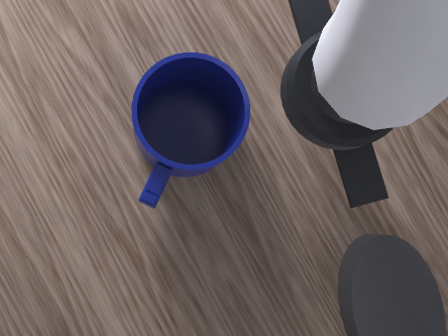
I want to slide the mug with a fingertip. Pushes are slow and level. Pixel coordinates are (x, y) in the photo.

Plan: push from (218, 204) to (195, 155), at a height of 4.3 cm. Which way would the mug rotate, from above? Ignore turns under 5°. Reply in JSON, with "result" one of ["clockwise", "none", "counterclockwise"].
{"result": "none"}

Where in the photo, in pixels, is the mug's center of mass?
(183, 128)
